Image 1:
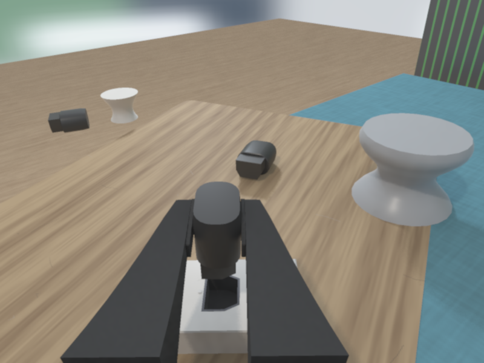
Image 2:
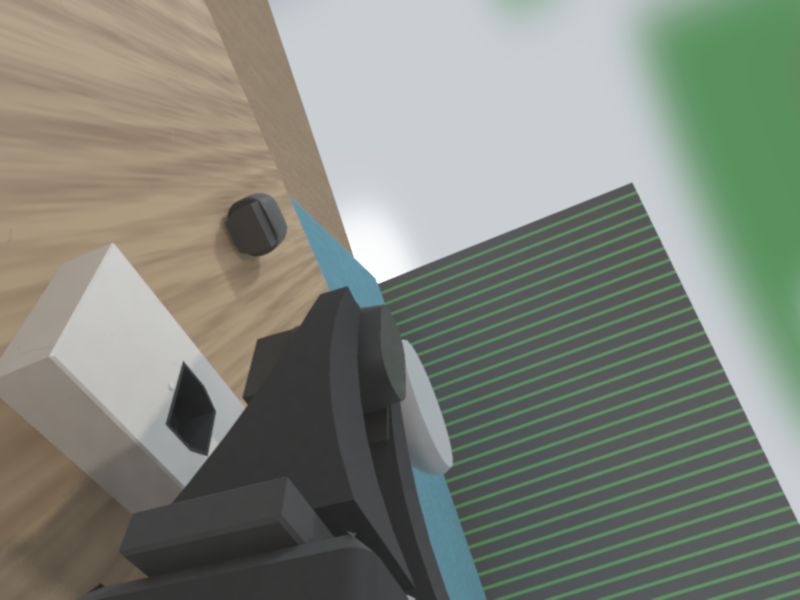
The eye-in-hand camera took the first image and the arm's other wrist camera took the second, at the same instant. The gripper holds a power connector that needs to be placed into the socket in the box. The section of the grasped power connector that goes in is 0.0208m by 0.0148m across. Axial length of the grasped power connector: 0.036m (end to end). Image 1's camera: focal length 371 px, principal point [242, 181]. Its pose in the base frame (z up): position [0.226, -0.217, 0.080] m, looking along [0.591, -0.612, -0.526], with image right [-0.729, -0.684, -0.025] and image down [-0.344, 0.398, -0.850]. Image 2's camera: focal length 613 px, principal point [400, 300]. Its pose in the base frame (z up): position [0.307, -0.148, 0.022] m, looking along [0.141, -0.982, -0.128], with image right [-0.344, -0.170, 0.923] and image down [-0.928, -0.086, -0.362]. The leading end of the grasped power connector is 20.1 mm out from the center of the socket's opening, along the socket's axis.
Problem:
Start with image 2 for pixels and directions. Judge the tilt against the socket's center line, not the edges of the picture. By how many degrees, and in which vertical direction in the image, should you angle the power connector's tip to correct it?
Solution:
5.4° down

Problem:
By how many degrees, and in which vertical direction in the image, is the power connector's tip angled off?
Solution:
5.4° up

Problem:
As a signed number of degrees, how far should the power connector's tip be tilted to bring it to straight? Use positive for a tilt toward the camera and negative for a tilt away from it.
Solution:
+3.8°
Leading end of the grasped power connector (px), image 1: [219, 260]
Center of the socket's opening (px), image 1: [221, 291]
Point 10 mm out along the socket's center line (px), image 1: [220, 276]
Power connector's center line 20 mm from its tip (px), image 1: [218, 229]
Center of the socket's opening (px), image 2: [193, 412]
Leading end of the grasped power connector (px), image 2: [263, 386]
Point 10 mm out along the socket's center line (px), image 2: [228, 399]
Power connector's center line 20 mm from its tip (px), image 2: [335, 366]
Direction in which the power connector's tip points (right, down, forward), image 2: [-0.94, 0.27, 0.20]
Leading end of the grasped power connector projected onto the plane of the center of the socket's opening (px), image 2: [194, 413]
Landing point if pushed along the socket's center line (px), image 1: [221, 291]
